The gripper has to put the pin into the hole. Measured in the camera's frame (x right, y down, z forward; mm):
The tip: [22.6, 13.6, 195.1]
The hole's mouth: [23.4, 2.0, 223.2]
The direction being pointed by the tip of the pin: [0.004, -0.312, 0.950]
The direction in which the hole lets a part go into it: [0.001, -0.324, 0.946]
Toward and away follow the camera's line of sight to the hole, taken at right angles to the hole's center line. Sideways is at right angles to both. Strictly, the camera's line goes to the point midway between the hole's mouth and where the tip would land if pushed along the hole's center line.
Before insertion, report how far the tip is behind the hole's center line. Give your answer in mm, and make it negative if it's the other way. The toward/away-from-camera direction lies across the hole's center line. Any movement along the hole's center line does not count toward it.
1.6
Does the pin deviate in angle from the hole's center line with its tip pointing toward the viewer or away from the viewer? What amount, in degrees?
1° away
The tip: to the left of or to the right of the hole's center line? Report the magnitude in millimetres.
1.3 mm left
